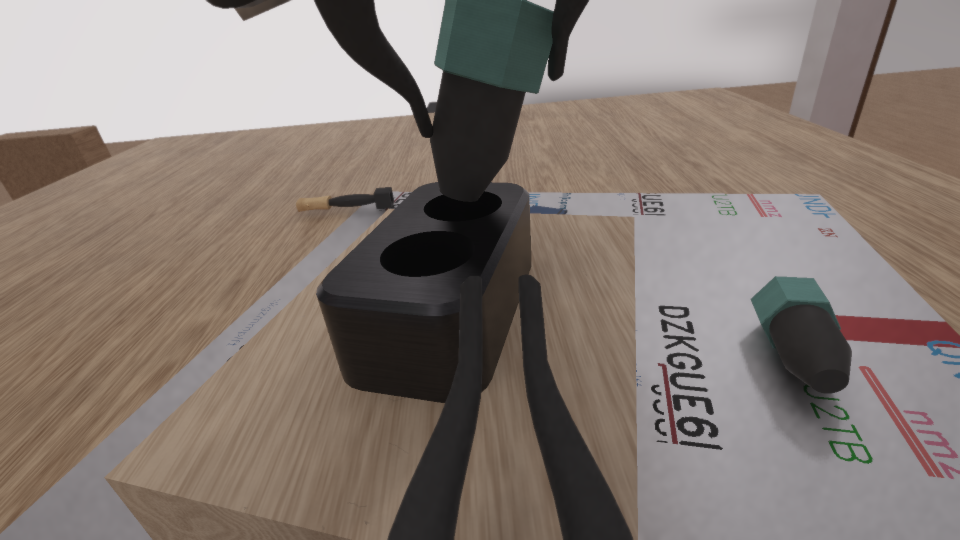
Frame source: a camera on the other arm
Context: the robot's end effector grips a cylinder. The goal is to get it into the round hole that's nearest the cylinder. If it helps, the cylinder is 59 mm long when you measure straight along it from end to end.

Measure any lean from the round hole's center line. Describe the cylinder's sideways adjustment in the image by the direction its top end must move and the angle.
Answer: Left, 19°

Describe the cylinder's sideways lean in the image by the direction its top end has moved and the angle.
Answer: Right, 19°

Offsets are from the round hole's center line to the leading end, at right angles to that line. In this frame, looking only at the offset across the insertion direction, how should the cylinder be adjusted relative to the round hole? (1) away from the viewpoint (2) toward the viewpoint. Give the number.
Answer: 2

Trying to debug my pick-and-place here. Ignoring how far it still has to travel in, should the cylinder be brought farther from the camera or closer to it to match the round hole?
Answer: Closer

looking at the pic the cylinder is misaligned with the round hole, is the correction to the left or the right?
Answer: to the right

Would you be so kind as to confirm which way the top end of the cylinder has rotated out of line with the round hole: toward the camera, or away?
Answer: Away
